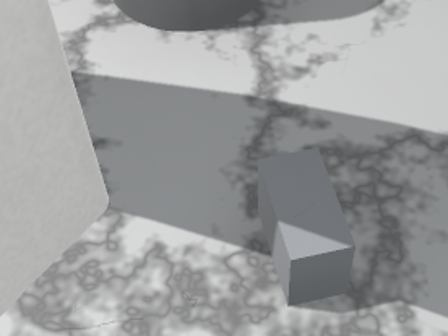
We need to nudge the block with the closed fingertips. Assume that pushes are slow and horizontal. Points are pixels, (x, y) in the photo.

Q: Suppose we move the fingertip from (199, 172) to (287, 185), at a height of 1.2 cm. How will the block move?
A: It slides, and turns clockwise by about 30° (seen from above).
